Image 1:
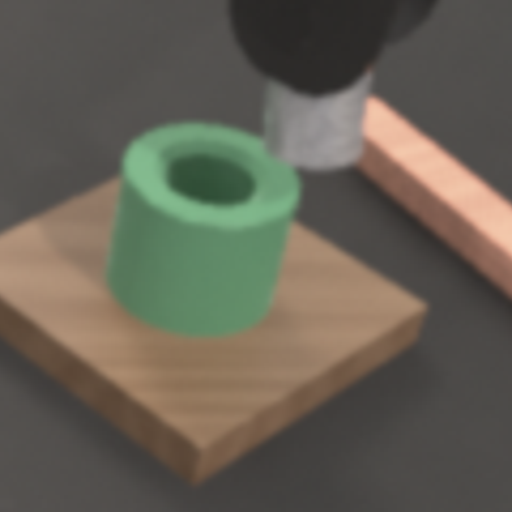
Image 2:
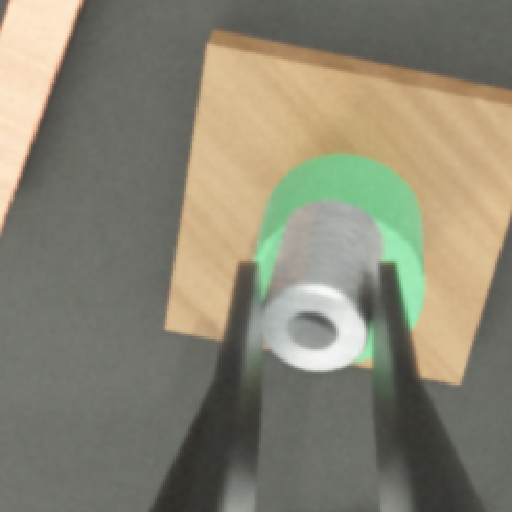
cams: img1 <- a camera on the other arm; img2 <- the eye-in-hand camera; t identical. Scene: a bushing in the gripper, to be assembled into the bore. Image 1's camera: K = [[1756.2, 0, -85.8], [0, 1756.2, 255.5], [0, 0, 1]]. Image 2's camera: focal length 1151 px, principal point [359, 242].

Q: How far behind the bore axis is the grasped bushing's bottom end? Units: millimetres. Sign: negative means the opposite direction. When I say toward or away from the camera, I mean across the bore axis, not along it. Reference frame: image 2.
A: -15.2
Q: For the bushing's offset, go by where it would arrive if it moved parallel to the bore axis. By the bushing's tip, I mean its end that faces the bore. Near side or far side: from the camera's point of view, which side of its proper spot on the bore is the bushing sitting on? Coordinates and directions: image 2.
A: Near side
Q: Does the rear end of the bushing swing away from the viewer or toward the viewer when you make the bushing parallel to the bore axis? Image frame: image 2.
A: toward
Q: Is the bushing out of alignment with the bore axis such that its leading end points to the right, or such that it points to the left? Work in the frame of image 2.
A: right
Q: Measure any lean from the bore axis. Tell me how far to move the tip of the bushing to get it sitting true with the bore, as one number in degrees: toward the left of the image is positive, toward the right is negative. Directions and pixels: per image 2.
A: 5°
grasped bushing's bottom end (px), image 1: [312, 148]
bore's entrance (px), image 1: [211, 172]
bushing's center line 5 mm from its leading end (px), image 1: [315, 117]
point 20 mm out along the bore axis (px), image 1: [234, 65]
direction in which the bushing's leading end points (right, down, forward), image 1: [0.01, 0.89, 0.46]
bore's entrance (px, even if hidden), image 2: [337, 291]
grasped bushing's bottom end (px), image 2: [333, 241]
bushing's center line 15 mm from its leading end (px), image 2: [317, 309]
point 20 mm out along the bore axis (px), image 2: [331, 361]
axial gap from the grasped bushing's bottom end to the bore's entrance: 12.0 mm
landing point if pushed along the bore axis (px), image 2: [337, 205]
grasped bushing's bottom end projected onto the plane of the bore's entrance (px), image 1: [296, 211]
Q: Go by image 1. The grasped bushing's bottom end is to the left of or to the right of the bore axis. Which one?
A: right
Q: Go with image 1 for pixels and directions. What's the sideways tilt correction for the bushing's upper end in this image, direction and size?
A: Right, 7°
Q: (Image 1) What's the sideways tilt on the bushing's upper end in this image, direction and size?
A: Left, 7°
